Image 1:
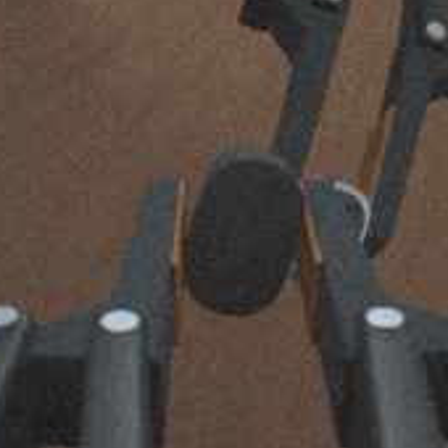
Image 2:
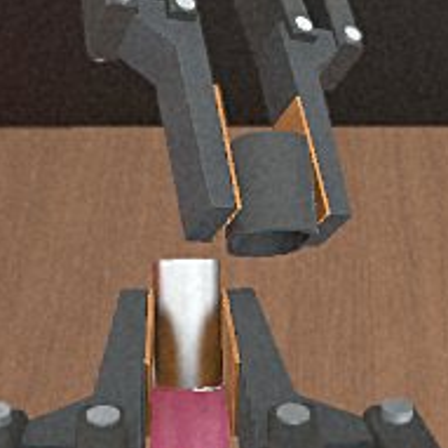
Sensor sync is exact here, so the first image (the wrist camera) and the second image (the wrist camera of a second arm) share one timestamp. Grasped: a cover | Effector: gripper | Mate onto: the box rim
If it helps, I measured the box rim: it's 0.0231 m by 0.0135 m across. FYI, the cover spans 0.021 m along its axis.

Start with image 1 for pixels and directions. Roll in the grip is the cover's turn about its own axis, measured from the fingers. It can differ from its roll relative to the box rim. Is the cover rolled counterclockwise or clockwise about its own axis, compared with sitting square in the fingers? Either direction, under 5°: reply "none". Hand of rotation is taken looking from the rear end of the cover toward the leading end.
clockwise
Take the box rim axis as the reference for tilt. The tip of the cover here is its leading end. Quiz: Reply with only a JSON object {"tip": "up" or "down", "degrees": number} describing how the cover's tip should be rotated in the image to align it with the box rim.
{"tip": "down", "degrees": 7}
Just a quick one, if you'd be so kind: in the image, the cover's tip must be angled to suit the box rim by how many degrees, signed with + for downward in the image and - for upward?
+7°
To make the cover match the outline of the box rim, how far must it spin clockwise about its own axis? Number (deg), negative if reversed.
2
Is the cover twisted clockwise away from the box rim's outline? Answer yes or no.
No
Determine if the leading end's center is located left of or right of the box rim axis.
left
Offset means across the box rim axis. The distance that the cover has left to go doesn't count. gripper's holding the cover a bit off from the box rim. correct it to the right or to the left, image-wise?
to the right
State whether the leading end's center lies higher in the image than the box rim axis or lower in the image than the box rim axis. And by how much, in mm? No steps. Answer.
higher, 5 mm
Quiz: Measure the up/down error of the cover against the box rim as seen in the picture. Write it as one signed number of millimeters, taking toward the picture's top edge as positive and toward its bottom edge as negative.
+5 mm
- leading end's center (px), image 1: (240, 215)
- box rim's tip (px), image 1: (327, 240)
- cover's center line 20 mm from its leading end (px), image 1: (243, 239)
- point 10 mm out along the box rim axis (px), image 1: (336, 246)
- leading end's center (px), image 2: (270, 244)
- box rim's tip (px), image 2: (185, 264)
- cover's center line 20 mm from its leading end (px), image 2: (263, 155)
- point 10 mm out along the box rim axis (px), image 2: (184, 216)
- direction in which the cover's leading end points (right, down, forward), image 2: [0.03, 0.94, -0.35]
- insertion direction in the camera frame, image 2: [0.01, 0.97, -0.24]
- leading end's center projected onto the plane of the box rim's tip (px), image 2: (271, 262)
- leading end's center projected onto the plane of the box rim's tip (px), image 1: (239, 214)
